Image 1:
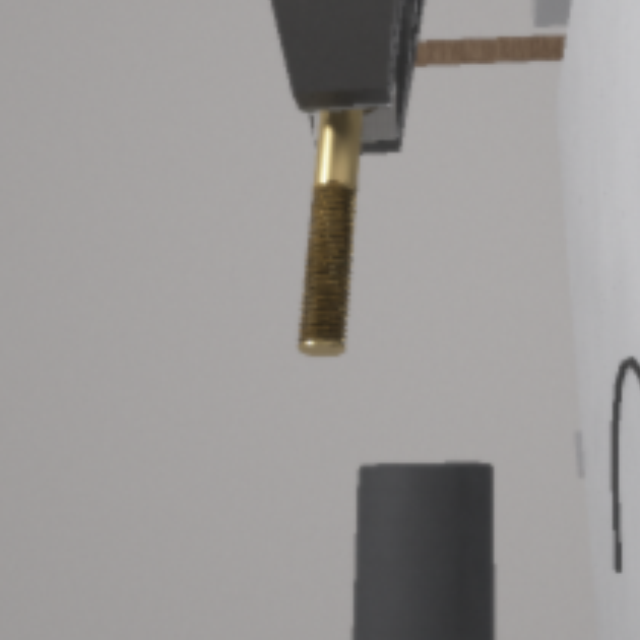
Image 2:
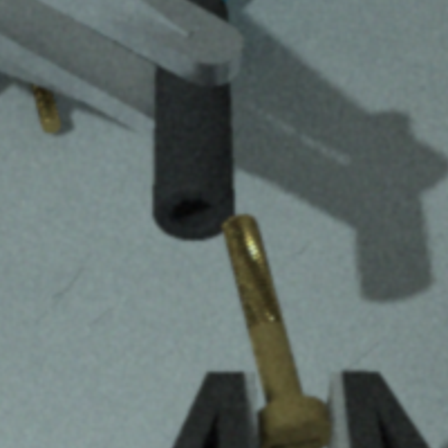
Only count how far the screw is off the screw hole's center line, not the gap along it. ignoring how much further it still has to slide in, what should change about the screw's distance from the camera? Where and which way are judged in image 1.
make it closer
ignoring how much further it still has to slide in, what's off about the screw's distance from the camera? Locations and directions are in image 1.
it's too far
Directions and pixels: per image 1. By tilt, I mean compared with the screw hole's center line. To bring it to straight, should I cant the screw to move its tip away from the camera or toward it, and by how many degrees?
Tip away from the camera, 10°
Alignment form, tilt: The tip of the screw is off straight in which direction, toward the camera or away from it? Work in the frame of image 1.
The tip is off straight by 10° toward the camera.
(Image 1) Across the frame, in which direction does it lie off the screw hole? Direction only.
left
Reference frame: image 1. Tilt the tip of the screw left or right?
Right
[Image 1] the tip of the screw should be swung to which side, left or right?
right
